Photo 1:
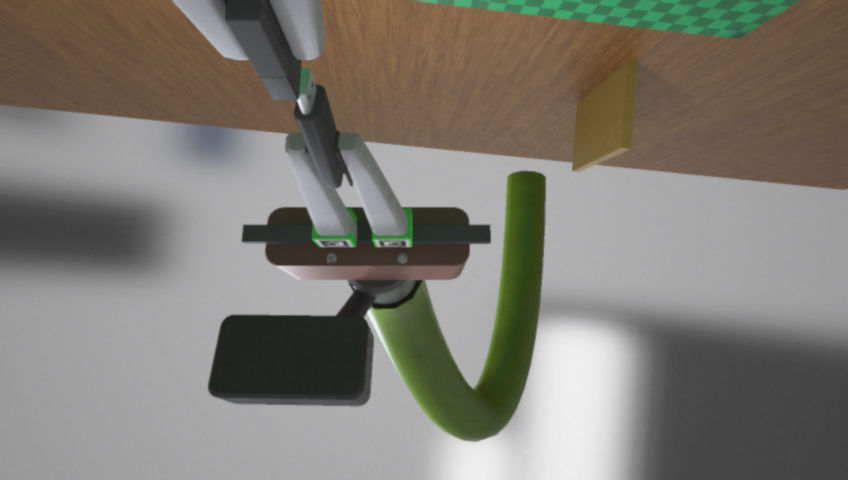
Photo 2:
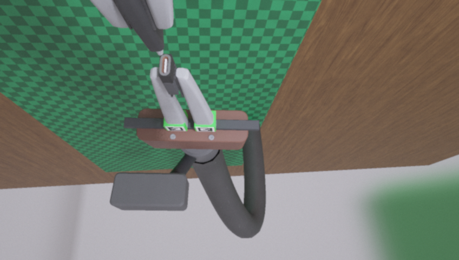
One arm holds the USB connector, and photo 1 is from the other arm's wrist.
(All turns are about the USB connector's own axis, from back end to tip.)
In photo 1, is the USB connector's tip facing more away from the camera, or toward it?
toward
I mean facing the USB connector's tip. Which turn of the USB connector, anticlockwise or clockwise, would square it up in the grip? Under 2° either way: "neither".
anticlockwise
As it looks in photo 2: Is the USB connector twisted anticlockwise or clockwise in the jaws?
anticlockwise
